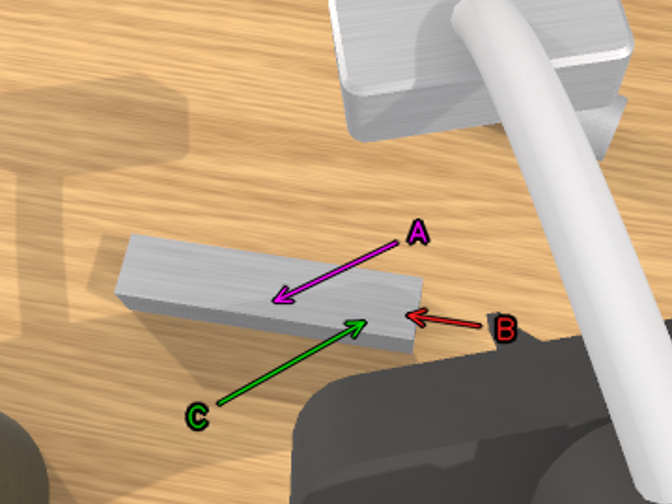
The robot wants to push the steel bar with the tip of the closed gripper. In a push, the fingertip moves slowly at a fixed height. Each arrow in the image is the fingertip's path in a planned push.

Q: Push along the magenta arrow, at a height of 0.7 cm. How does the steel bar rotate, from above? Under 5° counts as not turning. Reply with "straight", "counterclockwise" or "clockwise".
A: clockwise
